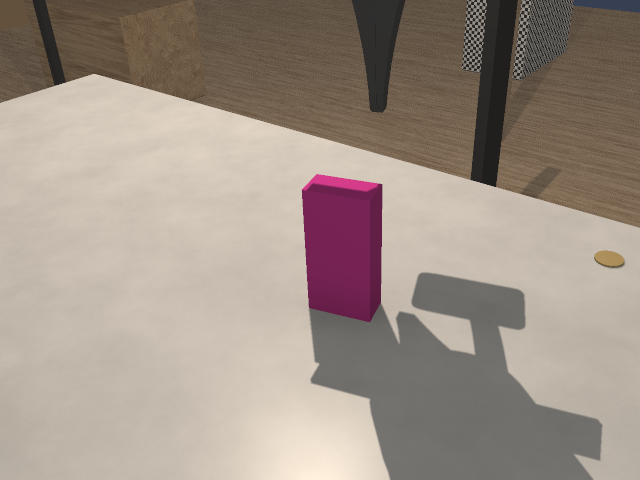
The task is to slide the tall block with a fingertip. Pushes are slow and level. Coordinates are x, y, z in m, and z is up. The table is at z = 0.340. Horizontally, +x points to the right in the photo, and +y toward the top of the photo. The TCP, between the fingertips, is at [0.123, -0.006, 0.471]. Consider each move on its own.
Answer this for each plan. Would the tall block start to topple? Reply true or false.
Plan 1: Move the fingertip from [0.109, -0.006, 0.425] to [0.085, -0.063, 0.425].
true
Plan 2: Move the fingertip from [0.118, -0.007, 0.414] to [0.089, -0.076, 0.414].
true
